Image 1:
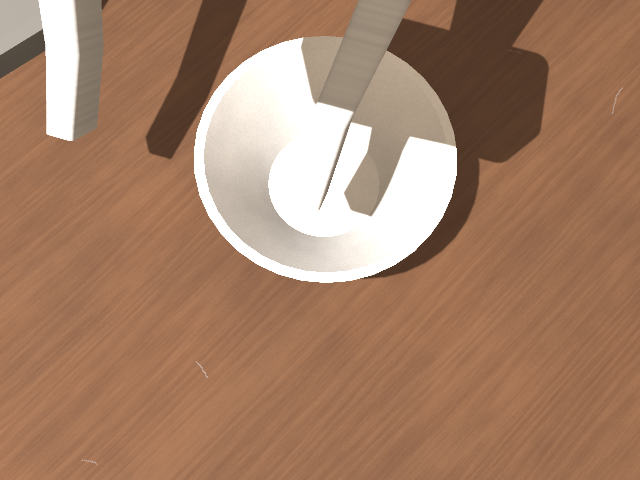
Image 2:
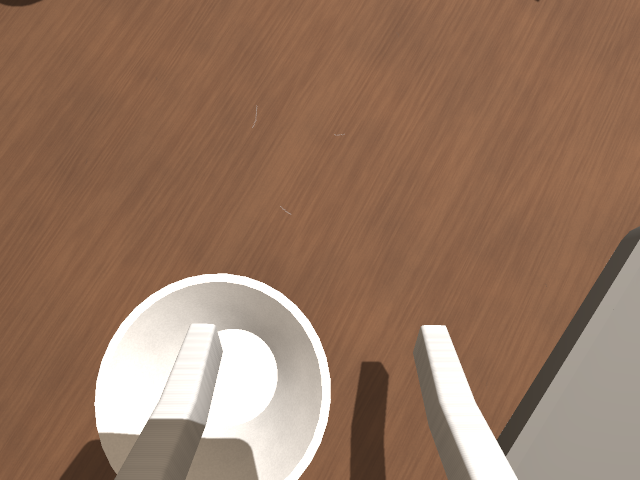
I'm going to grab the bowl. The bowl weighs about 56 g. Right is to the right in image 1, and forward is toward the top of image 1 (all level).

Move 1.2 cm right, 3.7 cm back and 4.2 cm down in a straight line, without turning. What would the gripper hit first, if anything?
The bowl
